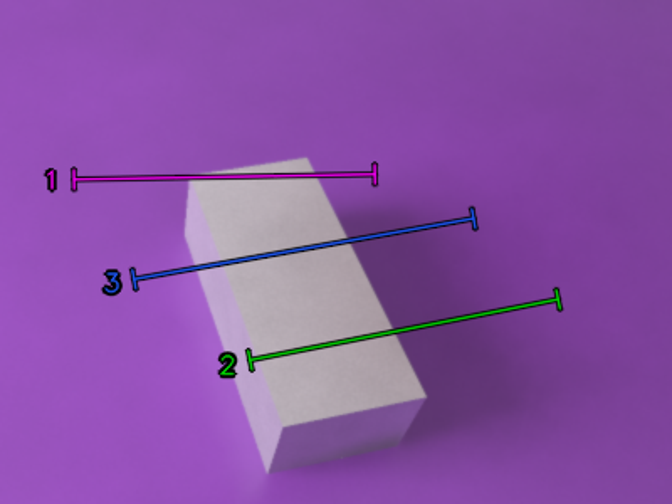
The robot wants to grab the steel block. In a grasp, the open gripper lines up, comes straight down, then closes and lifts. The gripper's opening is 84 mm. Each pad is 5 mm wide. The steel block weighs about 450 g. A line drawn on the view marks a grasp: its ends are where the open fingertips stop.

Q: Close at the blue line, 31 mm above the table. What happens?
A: The fingers miss it, and close on air.
